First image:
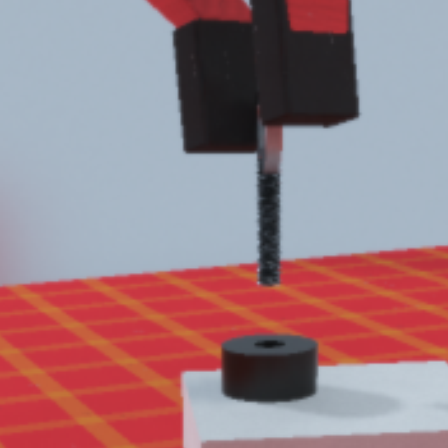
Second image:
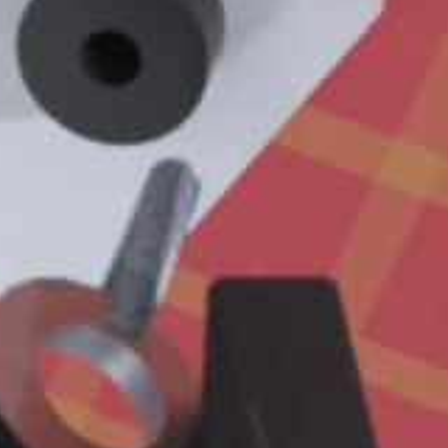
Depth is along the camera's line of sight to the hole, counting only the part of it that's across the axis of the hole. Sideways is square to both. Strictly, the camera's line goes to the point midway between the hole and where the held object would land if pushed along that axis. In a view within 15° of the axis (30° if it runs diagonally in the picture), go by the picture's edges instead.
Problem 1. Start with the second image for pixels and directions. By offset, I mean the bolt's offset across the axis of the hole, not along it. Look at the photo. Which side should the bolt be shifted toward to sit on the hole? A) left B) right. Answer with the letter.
A
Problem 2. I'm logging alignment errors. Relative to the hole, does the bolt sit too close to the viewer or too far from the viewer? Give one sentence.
It sits too far from the viewer.
